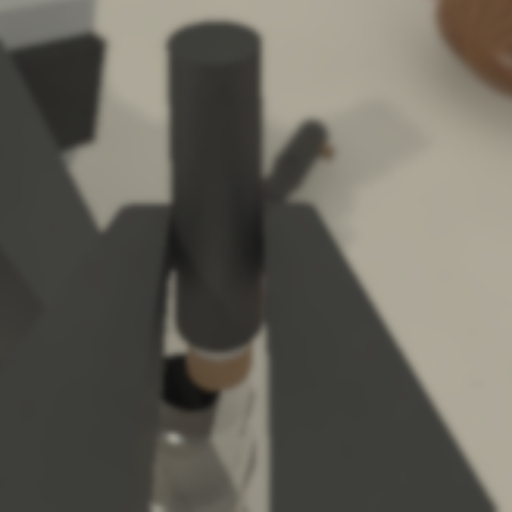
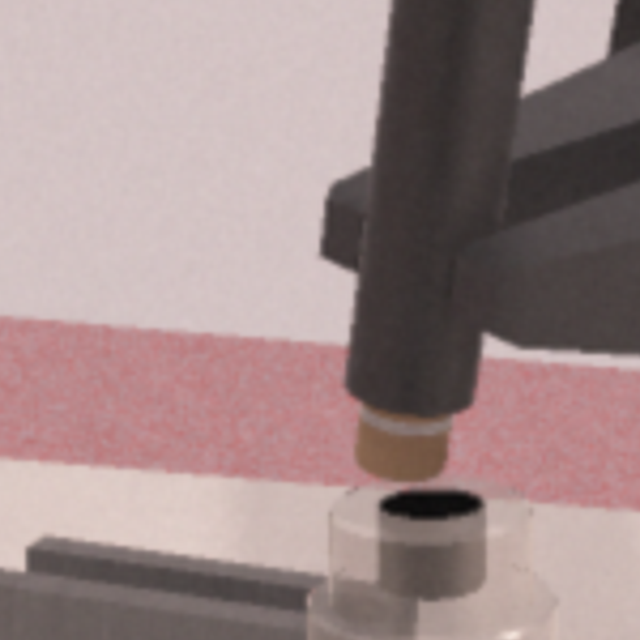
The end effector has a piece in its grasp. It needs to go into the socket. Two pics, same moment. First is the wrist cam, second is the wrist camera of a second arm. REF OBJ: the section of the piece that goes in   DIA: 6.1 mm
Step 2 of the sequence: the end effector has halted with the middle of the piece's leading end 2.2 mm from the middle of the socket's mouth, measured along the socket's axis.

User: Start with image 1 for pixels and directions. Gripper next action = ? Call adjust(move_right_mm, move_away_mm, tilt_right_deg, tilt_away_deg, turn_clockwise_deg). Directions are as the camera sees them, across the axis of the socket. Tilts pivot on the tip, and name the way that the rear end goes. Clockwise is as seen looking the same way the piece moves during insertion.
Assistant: adjust(-2.8, -0.5, 12, 1, 0)
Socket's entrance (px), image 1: (186, 381)
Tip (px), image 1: (220, 366)
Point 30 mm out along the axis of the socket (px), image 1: (249, 100)
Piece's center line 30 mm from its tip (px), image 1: (214, 74)
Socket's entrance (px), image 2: (431, 503)
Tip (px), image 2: (399, 462)
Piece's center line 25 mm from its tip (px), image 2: (451, 87)
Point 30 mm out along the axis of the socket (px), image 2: (429, 31)
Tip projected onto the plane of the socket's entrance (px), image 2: (399, 494)
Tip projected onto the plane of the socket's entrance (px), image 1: (215, 385)
